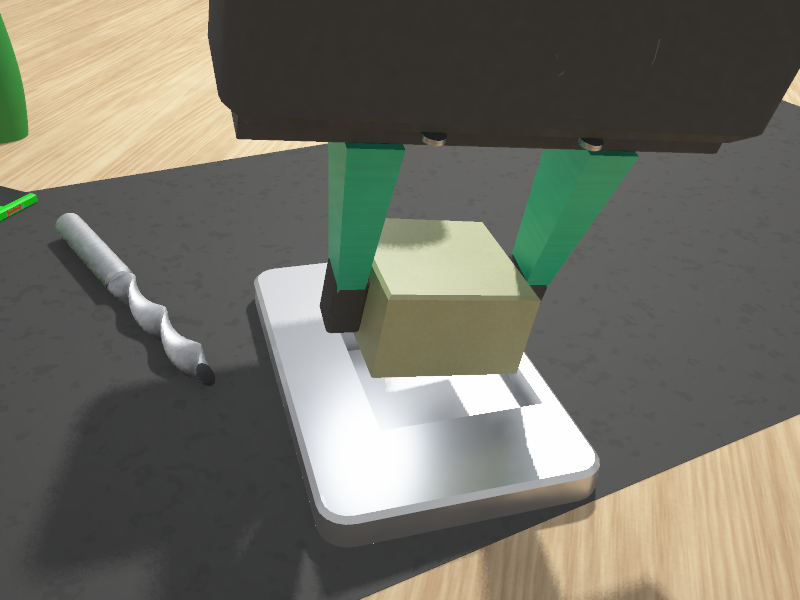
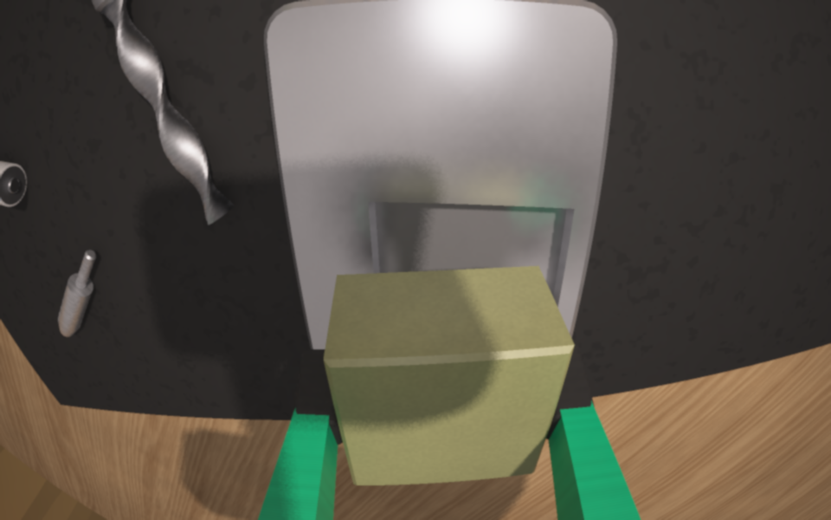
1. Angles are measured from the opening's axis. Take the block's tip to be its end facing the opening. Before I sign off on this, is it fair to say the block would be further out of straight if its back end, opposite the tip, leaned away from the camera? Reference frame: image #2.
Yes
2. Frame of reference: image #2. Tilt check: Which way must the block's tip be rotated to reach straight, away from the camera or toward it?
The tip must be rotated 2° away from the camera.
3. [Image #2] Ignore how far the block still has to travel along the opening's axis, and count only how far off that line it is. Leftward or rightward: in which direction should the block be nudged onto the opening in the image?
Rightward
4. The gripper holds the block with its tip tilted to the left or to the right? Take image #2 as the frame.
The tip is tilted to the left.
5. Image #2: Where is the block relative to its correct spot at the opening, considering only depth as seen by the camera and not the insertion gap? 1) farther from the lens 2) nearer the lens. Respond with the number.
1
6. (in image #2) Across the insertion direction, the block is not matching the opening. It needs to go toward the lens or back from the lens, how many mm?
Toward the lens, 3 mm.
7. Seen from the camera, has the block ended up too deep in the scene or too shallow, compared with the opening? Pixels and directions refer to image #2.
Too deep
